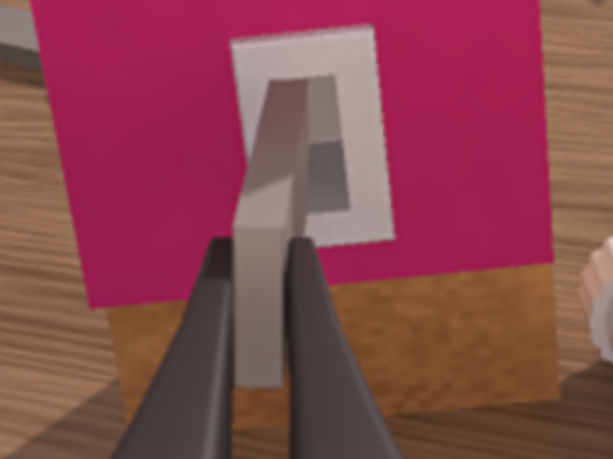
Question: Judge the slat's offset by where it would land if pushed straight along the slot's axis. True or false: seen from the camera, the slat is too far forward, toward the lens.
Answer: True
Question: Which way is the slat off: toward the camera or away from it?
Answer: Toward the camera, 1.9 mm.
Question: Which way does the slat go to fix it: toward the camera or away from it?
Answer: Away from the camera, 1.9 mm.
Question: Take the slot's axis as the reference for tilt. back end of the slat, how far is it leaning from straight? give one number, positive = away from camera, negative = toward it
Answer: -8°
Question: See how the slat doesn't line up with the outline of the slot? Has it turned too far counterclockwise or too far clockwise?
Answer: clockwise
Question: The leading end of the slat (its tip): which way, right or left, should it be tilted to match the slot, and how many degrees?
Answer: Left, 3°
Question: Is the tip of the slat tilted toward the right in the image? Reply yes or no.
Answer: yes
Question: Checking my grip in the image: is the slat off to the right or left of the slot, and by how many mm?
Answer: Left, 3.2 mm
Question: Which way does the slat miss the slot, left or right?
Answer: left
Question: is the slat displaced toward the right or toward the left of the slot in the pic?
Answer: toward the left
